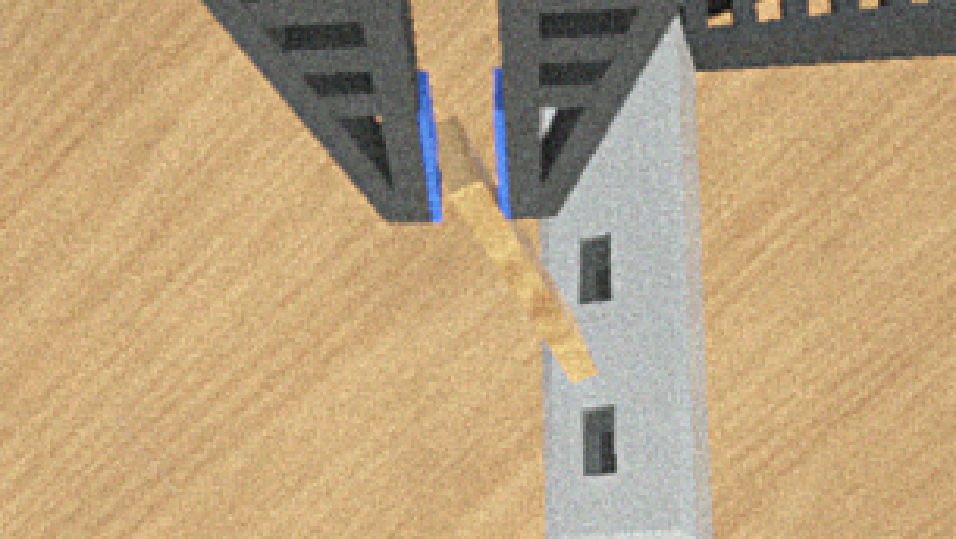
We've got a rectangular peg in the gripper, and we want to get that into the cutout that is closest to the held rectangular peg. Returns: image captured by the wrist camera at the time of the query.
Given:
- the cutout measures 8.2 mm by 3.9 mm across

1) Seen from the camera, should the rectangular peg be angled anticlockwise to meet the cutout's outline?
No
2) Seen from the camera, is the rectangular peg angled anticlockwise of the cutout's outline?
Yes
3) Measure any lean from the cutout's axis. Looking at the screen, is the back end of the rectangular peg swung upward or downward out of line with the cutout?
upward
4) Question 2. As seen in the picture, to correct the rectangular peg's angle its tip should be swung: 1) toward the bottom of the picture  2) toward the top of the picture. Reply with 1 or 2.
2
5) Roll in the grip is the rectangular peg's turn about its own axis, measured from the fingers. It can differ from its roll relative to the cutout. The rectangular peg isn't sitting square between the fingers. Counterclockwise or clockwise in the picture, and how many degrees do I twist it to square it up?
Clockwise, 19°
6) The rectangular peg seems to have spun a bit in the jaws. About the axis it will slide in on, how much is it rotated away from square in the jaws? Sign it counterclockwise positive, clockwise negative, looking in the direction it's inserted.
19°
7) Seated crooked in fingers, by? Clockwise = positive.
-19°
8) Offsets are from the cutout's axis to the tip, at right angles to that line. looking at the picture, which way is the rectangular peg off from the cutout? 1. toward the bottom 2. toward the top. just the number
2
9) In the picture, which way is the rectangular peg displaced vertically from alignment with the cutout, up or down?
Up
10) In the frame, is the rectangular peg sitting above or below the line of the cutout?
Above
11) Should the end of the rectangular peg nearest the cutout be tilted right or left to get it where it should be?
left
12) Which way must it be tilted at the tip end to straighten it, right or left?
left
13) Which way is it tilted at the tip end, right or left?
right
